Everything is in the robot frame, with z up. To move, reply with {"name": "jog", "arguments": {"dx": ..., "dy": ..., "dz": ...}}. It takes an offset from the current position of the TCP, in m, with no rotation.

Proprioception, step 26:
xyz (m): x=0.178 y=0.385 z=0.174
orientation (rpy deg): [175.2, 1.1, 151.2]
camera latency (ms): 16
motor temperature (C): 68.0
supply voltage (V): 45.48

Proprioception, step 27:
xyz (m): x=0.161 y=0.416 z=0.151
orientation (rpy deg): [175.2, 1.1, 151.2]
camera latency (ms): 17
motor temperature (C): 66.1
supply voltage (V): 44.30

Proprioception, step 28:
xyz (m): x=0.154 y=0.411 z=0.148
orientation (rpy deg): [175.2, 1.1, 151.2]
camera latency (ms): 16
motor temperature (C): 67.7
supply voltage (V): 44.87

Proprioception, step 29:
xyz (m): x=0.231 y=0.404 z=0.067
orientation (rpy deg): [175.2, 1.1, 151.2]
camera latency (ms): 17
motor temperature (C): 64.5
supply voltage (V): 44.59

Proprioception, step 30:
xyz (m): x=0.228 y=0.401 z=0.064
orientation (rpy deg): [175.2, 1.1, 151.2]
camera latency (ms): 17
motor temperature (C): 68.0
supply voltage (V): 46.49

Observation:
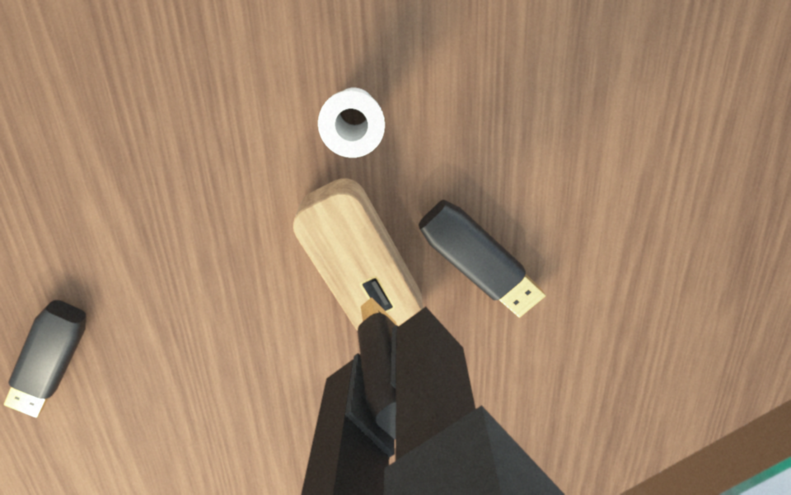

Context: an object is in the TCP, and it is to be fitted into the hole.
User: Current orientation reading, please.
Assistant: [175.2, 1.1, 151.2]

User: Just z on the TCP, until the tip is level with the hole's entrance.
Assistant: {"name": "jog", "arguments": {"dx": 0.000, "dy": 0.000, "dz": -0.011}}

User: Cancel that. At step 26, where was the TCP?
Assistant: x=0.178 y=0.385 z=0.174

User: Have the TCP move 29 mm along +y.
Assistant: {"name": "jog", "arguments": {"dx": 0.000, "dy": 0.029, "dz": 0.000}}
